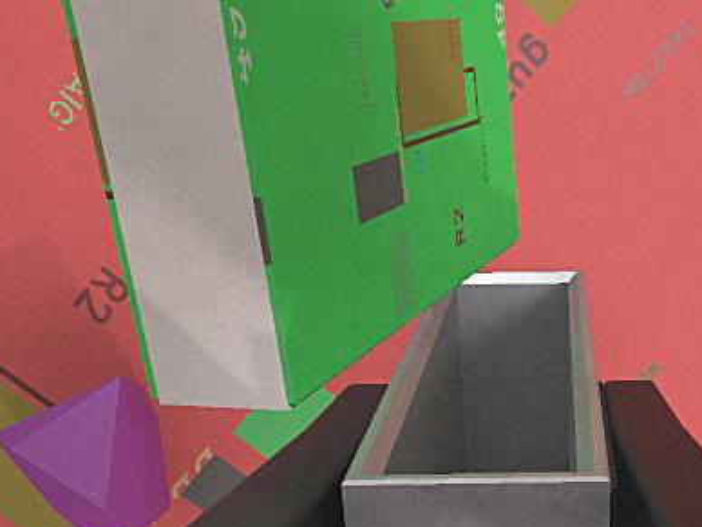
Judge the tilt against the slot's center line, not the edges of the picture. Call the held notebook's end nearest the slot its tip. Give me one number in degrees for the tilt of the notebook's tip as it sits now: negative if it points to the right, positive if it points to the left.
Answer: -2°

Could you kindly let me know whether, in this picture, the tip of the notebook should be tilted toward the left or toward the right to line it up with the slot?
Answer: The tip should be tilted toward the left.

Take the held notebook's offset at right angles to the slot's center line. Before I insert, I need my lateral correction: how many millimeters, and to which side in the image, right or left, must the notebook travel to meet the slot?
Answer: 17.4 mm, right

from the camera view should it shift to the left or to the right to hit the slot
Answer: to the right

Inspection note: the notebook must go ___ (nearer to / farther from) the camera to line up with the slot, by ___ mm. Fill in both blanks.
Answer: Nearer to, 13.1 mm

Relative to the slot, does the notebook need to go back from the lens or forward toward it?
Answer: Forward toward the lens, 13.1 mm.
